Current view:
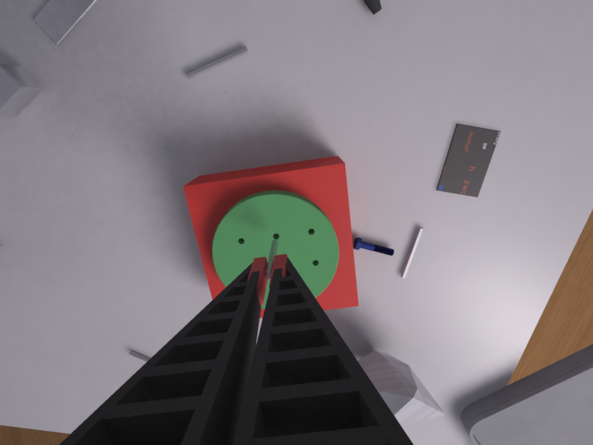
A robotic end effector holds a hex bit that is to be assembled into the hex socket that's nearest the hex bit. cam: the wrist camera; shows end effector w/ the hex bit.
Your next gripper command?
It's lined up and straight, so slide it straight in.
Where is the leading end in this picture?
[275, 242]
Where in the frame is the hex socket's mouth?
[276, 236]
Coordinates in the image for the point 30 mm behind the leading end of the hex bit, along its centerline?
[270, 266]
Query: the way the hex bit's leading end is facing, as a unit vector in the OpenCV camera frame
[0.00, -0.32, 0.95]
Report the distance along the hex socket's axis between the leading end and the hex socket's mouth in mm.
9 mm
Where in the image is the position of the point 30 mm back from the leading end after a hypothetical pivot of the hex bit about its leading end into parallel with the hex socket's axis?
[270, 267]
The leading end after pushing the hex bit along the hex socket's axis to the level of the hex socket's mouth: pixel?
[276, 236]
